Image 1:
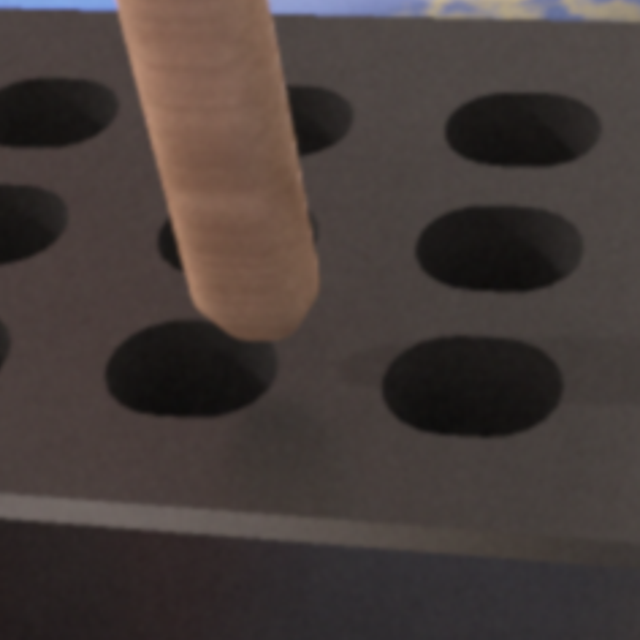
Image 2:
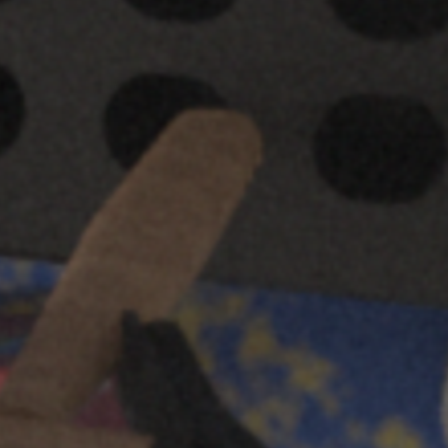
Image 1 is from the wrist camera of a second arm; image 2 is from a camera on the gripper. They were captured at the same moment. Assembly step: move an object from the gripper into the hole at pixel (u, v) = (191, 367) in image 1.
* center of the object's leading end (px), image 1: (262, 319)
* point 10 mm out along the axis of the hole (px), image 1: (174, 278)
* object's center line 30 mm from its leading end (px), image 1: (200, 38)
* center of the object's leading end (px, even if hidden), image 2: (220, 136)
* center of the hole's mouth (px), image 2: (167, 127)
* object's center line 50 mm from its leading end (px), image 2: (123, 279)
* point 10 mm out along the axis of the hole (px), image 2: (151, 139)
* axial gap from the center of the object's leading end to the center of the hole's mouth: 5.6 mm
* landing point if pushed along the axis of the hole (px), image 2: (227, 130)
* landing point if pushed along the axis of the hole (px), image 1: (270, 369)

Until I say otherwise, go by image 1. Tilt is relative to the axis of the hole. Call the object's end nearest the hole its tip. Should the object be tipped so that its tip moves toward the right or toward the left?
Its tip should move toward the left.

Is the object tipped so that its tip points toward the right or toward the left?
Its tip points toward the right.

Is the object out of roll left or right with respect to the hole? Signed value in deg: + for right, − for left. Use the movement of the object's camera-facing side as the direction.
0

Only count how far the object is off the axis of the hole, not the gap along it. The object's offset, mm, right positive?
6.7 mm

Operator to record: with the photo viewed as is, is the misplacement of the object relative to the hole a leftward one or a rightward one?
Rightward

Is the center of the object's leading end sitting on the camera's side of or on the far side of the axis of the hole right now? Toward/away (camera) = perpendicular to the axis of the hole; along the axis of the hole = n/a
camera's side

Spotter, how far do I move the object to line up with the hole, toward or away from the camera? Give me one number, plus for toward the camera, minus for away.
-1.9 mm

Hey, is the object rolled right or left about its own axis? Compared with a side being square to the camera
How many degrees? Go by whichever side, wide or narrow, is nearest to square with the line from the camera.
left, 20 degrees

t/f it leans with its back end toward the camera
true

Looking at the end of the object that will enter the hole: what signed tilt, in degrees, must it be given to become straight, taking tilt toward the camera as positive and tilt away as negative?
6°
